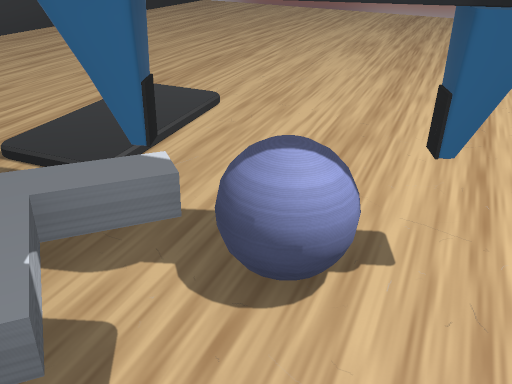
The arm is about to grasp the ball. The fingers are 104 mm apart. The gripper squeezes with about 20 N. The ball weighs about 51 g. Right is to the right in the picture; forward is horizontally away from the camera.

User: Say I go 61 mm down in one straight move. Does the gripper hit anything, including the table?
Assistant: Yes.
